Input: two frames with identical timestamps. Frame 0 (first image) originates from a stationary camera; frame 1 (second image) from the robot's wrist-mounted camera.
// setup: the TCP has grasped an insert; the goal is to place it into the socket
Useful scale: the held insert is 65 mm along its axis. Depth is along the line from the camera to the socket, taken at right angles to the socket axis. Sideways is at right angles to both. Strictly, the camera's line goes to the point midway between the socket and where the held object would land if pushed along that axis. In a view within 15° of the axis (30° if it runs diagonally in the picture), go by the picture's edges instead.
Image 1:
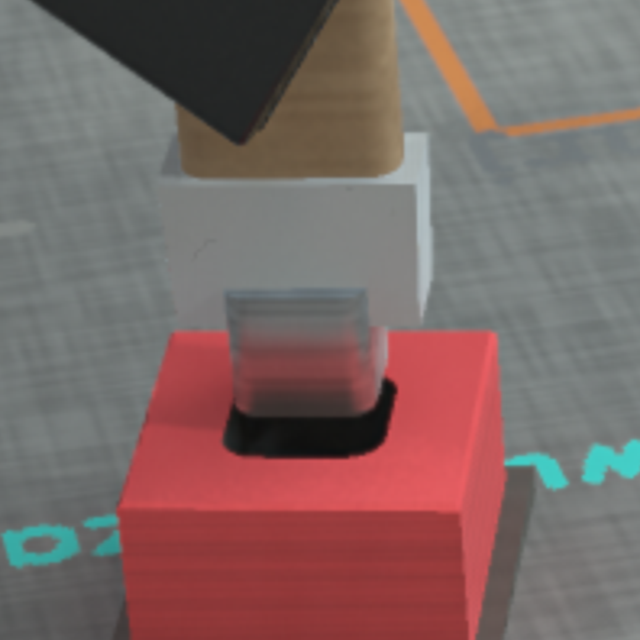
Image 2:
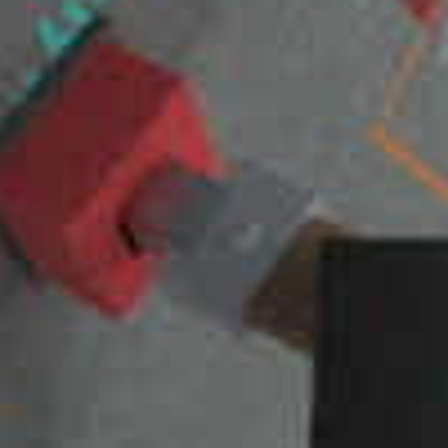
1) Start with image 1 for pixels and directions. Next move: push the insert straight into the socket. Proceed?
Not yet. Shift the insert 2 mm closer to the camera. Then push it straight in.
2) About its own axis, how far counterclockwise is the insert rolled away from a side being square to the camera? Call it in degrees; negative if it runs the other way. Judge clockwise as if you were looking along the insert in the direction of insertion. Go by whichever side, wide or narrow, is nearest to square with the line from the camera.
-10
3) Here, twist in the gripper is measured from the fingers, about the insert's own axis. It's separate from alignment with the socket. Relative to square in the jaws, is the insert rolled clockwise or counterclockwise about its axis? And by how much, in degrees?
16° counterclockwise
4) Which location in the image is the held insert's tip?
(312, 381)
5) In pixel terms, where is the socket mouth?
(310, 414)
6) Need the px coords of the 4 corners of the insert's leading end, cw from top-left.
(254, 347), (388, 346), (371, 417), (234, 417)
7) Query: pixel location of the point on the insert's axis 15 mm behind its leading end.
(295, 190)
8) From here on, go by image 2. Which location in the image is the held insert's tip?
(156, 202)
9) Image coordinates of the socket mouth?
(153, 207)
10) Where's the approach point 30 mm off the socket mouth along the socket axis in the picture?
(373, 321)
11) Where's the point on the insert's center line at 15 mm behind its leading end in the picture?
(263, 259)
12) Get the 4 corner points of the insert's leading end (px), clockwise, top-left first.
(171, 151), (188, 192), (142, 252), (122, 214)
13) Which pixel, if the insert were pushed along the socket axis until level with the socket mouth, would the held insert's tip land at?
(148, 198)
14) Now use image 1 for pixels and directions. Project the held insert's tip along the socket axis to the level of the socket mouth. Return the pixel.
(313, 397)
